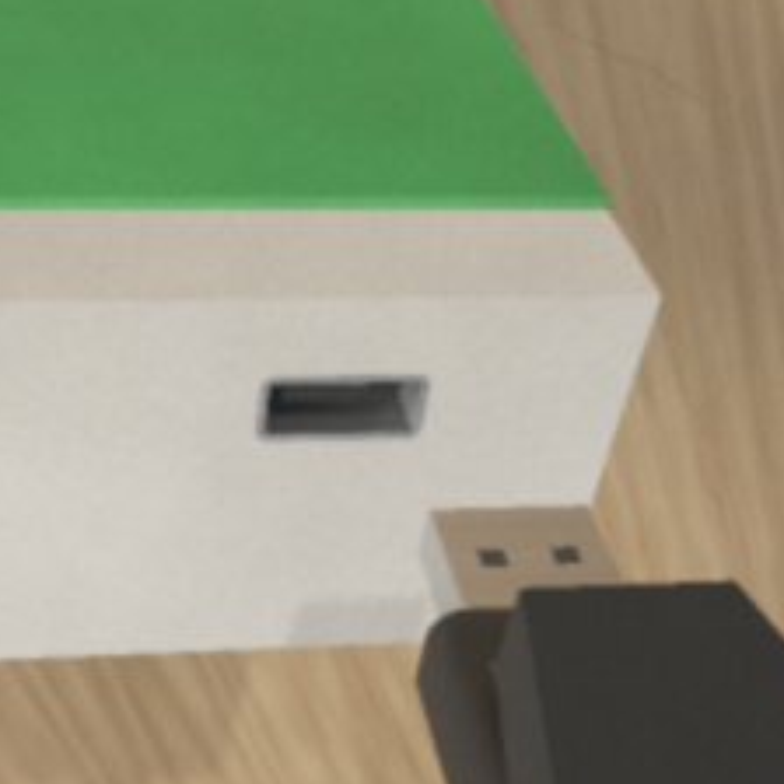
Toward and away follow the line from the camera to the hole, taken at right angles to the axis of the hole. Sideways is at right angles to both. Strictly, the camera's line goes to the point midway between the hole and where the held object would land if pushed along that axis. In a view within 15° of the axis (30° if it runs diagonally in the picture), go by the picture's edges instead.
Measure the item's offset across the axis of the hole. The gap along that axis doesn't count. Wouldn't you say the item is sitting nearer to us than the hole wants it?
No
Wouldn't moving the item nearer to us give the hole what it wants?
Yes
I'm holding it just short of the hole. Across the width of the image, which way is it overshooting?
To the right.
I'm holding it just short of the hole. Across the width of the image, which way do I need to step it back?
To the left.
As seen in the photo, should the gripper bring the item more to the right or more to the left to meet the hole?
It should bring it more to the left.
